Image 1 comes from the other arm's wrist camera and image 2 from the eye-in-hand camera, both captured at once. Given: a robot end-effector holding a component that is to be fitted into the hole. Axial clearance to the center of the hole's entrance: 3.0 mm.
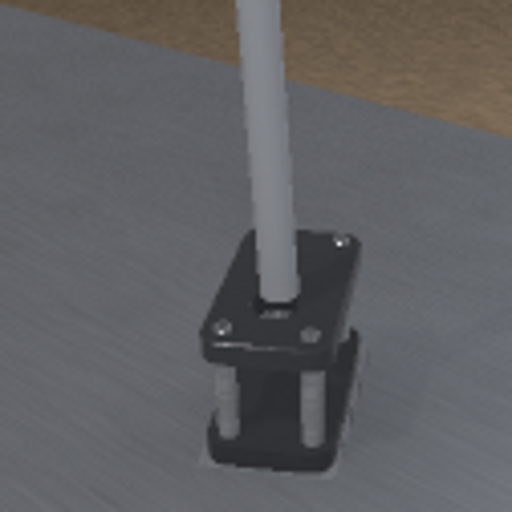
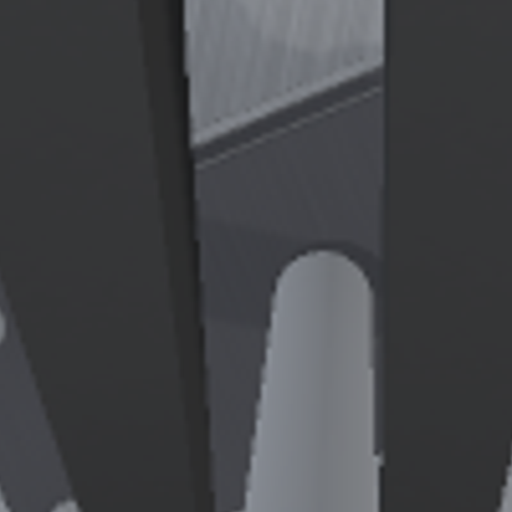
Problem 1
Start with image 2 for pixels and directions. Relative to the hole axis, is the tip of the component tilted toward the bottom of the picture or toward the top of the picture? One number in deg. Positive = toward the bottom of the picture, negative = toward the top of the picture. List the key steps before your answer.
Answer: Tip at (322, 300)
50 mm back along its center line: (315, 419)
If it were straight, that would be at (314, 391)
The difference has a component of 28.5 px toward the bottom of the picture
At about 12.72 px/mm, that's 28.5 / 12.72 = 2.2 mm
Its tail end leans asin(2.2 / 50) = 3° that way, so its tip points toward the top of the picture
Answer: -3
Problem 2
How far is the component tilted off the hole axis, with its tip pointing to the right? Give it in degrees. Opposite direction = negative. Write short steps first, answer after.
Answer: Tip at (322, 300)
50 mm back along its center line: (315, 419)
If it were straight, that would be at (314, 391)
The difference has a component of 0.9 px to the right
At about 12.72 px/mm, that's 0.9 / 12.72 = 0.1 mm
Its tail end leans asin(0.1 / 50) = 0° that way
Answer: 0
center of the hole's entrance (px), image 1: (275, 304)
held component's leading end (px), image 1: (279, 292)
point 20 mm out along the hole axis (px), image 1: (273, 232)
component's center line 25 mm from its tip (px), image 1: (272, 200)
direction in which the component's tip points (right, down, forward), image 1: [0.05, 0.89, 0.45]
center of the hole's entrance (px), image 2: (332, 303)
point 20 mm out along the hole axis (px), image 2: (330, 335)
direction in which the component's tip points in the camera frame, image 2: [0.00, -0.39, 0.92]
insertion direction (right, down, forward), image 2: [0.00, -0.35, 0.94]
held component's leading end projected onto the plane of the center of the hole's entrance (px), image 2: (323, 295)
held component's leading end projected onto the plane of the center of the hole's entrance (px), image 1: (280, 303)
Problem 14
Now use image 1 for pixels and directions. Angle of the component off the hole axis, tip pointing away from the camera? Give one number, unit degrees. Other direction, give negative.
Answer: -1
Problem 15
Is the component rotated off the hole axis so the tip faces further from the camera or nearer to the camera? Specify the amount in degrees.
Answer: 1° nearer
